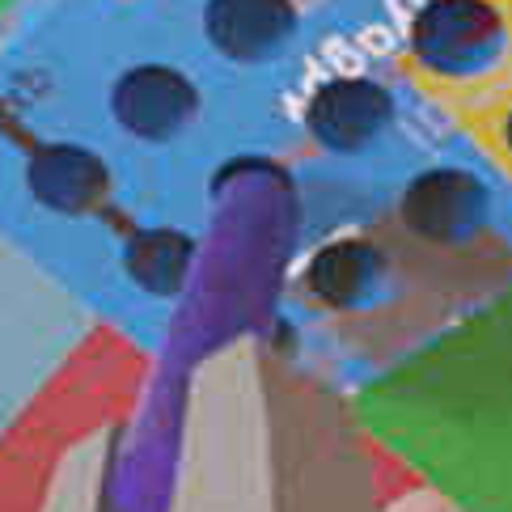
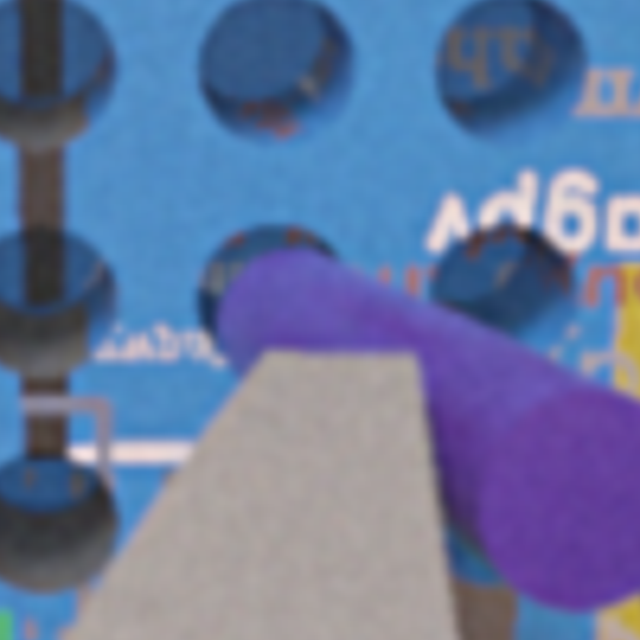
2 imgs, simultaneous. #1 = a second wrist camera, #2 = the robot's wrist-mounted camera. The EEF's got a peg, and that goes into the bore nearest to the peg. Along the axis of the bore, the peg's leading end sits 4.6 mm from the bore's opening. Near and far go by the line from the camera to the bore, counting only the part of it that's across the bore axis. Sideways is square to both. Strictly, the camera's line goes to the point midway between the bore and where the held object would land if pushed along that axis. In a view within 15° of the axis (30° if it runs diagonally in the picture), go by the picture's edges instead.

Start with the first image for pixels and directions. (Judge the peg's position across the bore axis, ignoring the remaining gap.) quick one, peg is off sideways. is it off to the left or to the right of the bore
to the right
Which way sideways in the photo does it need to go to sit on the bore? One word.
left
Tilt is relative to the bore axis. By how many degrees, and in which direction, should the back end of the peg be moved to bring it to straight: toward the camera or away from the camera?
10°, away from the camera
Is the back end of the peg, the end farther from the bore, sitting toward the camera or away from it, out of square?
Toward the camera
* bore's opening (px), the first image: (254, 192)
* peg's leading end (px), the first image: (257, 214)
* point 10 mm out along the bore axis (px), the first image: (240, 244)
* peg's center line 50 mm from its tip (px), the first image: (178, 466)
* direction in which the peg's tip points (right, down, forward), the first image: [0.03, -0.46, 0.89]
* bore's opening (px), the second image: (274, 299)
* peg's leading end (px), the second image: (293, 325)
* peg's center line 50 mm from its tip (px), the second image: (558, 483)
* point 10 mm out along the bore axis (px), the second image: (289, 338)
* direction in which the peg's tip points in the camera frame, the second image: [-0.20, -0.21, 0.96]
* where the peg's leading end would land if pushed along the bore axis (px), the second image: (286, 308)
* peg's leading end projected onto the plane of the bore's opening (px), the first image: (263, 191)
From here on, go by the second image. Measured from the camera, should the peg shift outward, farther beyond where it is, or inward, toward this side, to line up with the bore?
Inward
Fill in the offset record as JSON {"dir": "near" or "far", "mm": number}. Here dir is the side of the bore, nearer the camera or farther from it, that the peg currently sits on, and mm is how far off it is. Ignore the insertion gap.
{"dir": "far", "mm": 0.9}
